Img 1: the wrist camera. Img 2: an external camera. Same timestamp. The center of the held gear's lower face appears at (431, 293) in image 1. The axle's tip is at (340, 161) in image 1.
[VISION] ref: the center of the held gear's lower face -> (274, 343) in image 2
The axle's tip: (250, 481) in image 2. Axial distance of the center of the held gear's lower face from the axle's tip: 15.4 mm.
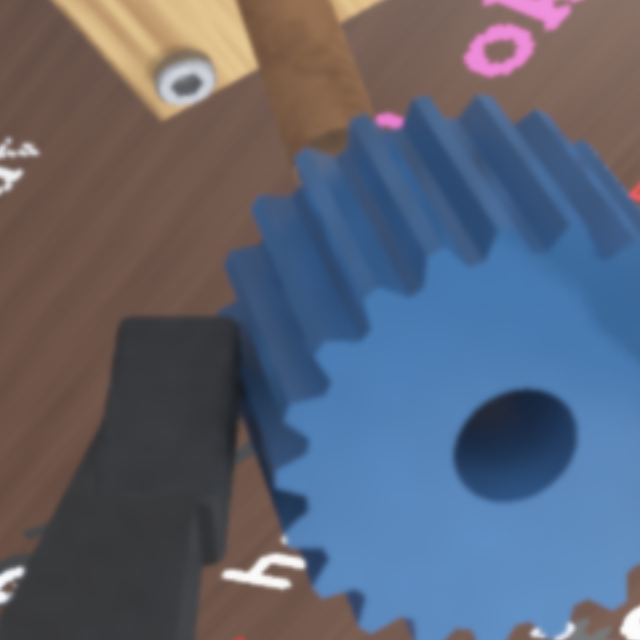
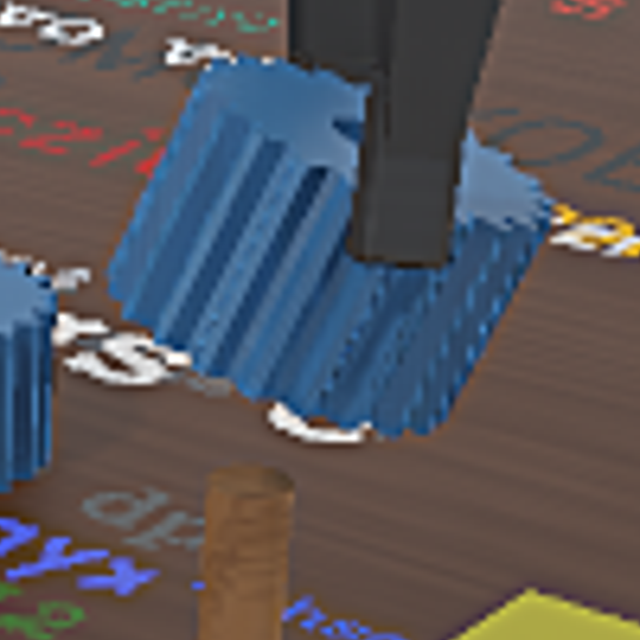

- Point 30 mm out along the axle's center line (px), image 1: (449, 467)
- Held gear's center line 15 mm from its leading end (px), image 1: (489, 398)
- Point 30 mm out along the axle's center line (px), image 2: (272, 182)
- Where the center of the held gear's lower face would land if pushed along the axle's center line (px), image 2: (262, 495)
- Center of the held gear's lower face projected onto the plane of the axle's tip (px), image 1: (376, 147)
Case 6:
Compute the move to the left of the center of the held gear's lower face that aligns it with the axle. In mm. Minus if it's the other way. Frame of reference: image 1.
3
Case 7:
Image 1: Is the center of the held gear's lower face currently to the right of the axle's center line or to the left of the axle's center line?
Right
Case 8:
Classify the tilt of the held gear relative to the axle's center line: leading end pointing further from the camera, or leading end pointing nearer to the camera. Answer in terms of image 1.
Further
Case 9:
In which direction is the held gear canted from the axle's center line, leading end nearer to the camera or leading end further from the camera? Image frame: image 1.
Further
